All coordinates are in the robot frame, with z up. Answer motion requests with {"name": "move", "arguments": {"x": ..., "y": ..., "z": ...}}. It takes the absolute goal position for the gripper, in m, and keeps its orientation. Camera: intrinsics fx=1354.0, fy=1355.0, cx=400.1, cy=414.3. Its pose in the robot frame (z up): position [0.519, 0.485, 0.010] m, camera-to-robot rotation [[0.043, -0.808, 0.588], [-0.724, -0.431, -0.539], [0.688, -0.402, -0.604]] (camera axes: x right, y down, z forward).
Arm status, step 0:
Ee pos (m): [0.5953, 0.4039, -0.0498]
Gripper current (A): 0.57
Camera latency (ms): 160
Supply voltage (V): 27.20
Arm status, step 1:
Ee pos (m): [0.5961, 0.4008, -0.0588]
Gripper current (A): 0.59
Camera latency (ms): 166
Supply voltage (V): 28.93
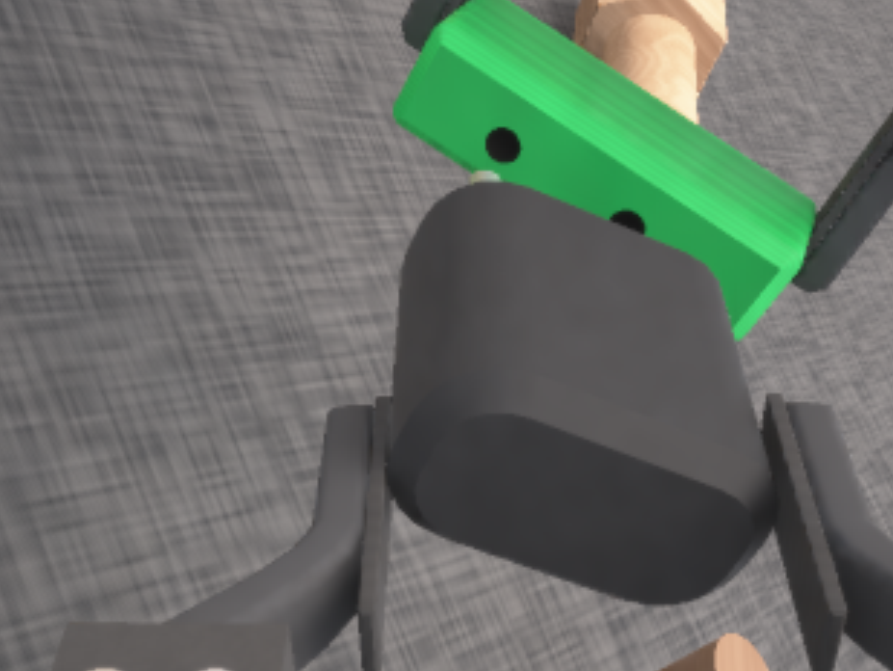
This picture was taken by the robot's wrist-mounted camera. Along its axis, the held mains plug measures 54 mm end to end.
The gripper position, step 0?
[0.5953, 0.4039, -0.0498]
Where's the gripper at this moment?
[0.5961, 0.4008, -0.0588]
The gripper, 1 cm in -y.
{"name": "move", "arguments": {"x": 0.5961, "y": 0.3908, "z": -0.0588}}
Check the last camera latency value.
166 ms
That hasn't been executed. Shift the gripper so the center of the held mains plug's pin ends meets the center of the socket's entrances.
{"name": "move", "arguments": {"x": 0.6052, "y": 0.3965, "z": -0.0606}}
